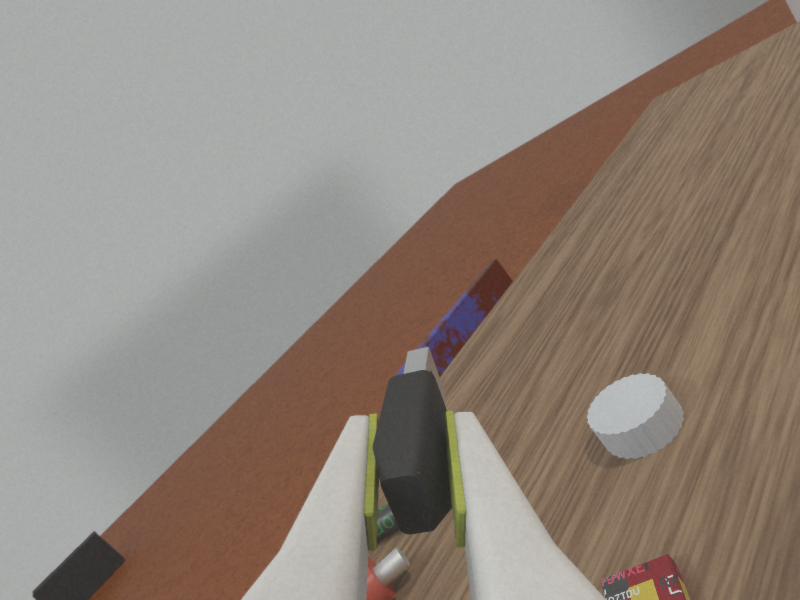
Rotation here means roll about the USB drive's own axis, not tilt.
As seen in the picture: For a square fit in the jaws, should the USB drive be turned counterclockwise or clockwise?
Clockwise
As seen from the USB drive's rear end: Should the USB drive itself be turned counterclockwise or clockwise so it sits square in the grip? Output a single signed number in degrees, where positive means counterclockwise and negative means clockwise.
-16
